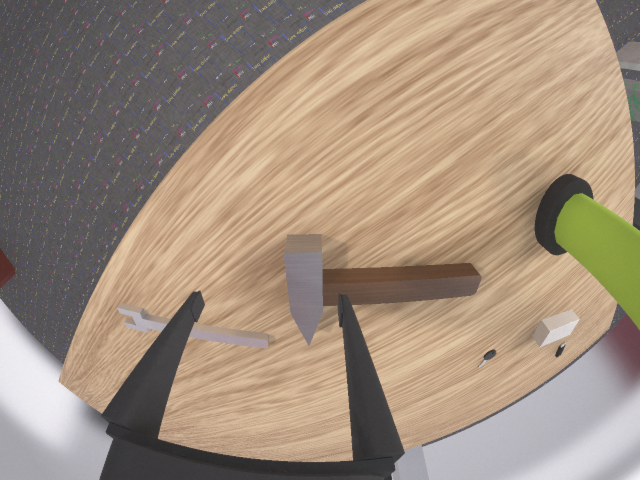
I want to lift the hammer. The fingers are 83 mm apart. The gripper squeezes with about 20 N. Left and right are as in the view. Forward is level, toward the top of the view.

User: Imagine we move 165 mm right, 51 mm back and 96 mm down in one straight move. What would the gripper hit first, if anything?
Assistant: The hammer

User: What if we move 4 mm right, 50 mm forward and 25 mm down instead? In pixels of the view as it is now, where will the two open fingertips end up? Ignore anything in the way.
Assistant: (205, 206) and (345, 203)

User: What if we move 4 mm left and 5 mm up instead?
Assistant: (194, 302) and (331, 306)

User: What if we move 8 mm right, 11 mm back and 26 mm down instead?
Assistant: (228, 285) and (346, 286)

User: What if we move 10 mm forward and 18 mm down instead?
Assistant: (207, 267) and (336, 268)
